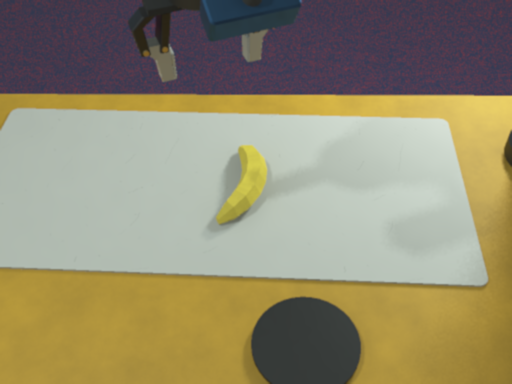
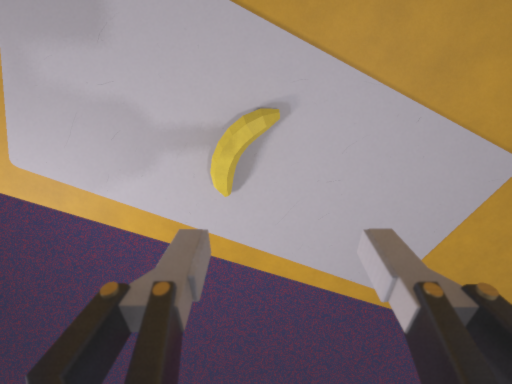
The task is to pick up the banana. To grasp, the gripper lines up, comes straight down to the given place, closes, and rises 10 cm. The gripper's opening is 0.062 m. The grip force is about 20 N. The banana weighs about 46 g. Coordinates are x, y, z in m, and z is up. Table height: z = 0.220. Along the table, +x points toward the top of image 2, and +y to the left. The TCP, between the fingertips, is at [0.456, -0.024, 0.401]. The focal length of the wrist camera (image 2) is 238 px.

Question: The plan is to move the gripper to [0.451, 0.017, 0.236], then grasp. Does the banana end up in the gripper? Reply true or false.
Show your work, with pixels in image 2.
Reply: Open fingertips: [199, 136] and [259, 136]
Their height above the table: 0.016 m
Way in: a finger hits the banana at [259, 131].
Answer: false
